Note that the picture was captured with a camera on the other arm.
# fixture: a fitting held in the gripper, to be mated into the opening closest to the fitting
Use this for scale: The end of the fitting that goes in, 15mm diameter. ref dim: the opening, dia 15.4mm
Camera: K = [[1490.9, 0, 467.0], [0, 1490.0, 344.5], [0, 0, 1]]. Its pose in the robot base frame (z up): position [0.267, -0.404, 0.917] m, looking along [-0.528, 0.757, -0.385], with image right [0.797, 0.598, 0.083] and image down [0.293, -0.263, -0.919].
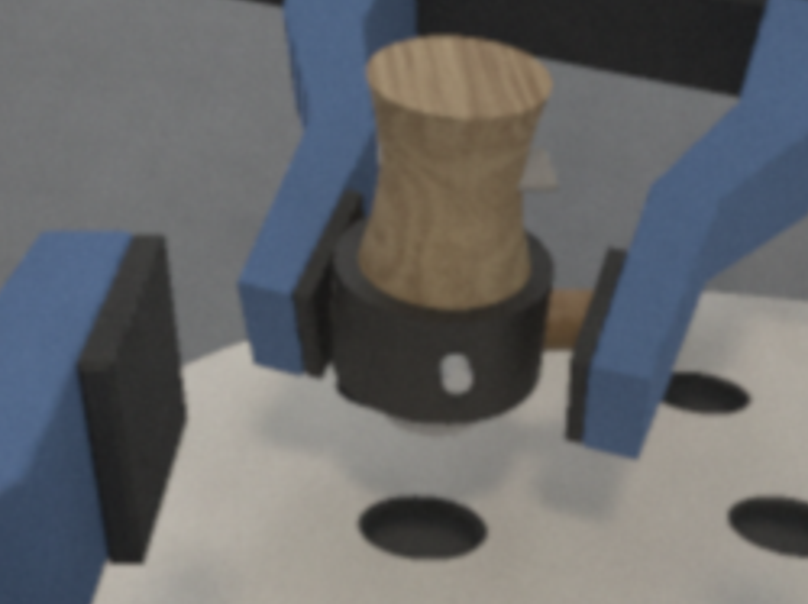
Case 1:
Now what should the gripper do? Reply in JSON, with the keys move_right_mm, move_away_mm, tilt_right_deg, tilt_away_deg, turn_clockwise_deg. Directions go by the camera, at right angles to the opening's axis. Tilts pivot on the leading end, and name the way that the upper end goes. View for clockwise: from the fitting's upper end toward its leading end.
{"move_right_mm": 0.0, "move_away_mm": 0.0, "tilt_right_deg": 0, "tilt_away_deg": 12, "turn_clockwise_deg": 0}

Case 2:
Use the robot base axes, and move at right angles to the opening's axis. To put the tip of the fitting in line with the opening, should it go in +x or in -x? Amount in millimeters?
0 mm

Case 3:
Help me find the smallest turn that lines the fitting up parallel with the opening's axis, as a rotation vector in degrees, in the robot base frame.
[-10, -7, 0]

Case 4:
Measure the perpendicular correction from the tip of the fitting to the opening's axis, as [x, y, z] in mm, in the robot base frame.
[0.0, 0.0, 0.0]
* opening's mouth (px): (422, 526)
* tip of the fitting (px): (433, 401)
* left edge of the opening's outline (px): (363, 522)
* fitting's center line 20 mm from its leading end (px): (444, 267)
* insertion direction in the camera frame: [-0.08, 0.92, 0.38]
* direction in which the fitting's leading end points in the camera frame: [-0.08, 0.82, 0.57]

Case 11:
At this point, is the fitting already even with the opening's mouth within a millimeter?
no
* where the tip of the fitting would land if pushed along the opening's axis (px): (422, 526)
